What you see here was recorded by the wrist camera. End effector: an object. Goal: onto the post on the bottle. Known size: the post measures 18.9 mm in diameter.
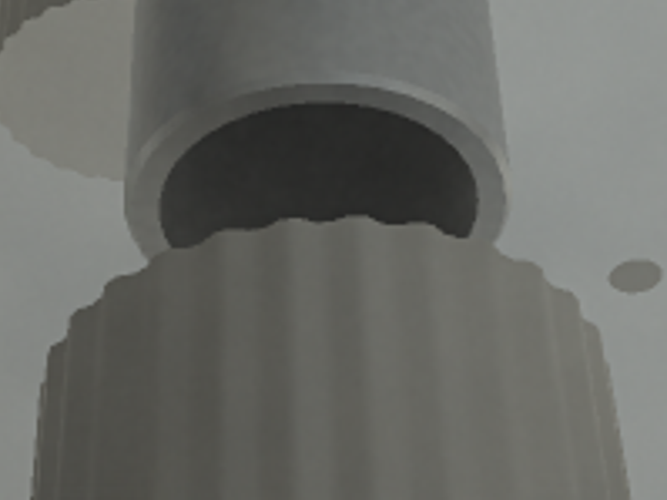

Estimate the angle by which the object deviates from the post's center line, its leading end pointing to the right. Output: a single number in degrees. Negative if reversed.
0

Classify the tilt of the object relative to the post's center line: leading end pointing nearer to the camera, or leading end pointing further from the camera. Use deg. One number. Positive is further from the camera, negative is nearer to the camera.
0

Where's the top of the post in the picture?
(319,209)

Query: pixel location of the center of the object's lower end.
(325,396)

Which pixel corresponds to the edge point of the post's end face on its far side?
(323,327)

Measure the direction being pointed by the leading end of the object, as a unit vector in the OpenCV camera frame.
[-0.04, -0.62, 0.79]

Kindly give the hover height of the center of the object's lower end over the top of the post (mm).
10 mm

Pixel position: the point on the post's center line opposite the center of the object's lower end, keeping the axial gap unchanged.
(325,399)

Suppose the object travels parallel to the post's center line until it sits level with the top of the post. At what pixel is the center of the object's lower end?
(319,207)
